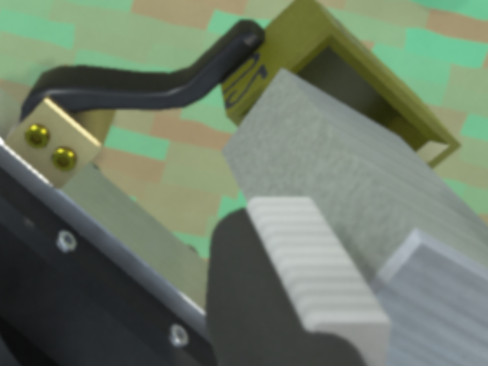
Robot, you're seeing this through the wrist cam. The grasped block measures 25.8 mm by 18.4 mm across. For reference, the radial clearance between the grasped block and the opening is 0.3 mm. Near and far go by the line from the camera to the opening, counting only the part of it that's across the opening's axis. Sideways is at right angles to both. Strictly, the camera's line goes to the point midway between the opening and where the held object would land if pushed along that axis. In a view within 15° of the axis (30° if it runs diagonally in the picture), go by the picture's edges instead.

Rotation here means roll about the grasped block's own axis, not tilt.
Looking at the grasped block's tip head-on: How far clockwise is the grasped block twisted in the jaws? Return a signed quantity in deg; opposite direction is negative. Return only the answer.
-31
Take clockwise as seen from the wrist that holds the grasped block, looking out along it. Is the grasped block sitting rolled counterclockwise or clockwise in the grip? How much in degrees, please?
clockwise, 31 degrees
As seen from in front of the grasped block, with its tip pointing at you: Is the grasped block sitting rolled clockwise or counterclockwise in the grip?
counterclockwise
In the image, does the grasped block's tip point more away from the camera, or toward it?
away
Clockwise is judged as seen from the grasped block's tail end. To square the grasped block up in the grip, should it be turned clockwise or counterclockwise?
counterclockwise
